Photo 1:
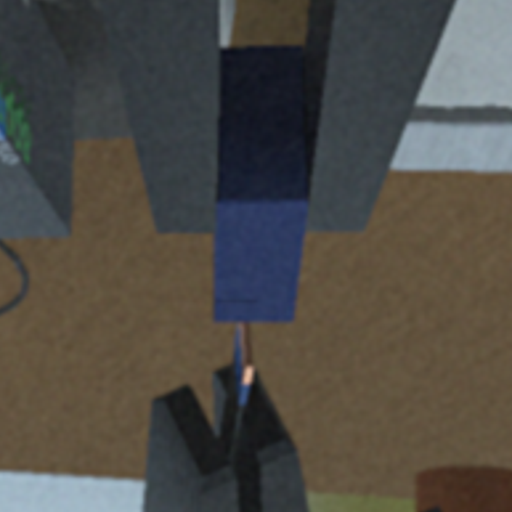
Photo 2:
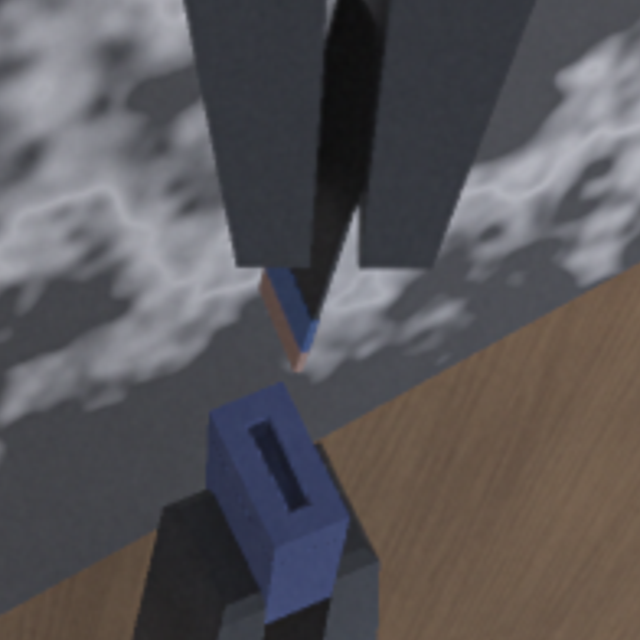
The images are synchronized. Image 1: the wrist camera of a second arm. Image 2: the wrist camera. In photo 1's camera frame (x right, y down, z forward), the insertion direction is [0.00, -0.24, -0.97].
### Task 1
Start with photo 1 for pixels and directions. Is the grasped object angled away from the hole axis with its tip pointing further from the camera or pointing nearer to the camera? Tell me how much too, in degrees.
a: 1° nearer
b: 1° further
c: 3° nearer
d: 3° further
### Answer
d

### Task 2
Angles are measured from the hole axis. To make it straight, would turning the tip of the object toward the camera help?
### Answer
Yes

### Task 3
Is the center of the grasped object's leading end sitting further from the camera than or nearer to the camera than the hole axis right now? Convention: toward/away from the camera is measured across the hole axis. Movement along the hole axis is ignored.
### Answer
Further

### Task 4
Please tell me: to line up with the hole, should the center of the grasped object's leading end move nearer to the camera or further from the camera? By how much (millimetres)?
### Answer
Nearer, 2.3 mm

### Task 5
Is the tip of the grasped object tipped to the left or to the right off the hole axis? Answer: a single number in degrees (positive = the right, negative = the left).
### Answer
4

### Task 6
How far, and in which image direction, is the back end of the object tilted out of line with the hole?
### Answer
4° to the left

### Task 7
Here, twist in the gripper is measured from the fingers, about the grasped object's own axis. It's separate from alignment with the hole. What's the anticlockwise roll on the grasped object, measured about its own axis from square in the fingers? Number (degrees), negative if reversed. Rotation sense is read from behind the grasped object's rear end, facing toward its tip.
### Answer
22
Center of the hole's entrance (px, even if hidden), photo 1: [252, 252]
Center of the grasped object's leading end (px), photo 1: [247, 335]
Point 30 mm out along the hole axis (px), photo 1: [244, 371]
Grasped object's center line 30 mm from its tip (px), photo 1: [226, 439]
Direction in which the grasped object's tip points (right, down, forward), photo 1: [0.06, -0.28, -0.96]
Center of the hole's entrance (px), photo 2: [279, 463]
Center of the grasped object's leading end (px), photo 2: [280, 329]
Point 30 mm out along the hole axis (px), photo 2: [297, 324]
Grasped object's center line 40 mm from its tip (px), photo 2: [359, 67]
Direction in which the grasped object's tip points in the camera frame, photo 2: [-0.13, 0.21, 0.97]
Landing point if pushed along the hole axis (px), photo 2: [267, 444]
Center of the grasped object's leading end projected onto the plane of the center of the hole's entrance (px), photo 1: [254, 231]
